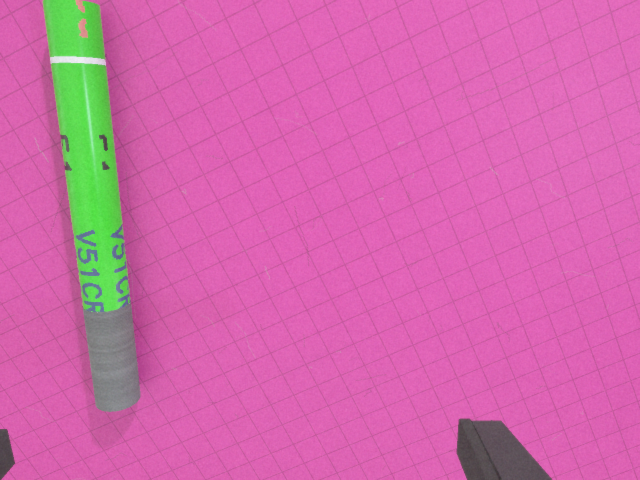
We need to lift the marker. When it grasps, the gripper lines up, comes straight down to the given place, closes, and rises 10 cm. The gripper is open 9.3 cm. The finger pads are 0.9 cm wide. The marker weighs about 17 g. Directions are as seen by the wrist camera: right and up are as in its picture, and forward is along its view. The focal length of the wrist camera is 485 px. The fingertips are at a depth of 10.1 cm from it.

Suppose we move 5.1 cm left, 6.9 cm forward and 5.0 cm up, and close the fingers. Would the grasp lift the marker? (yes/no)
yes
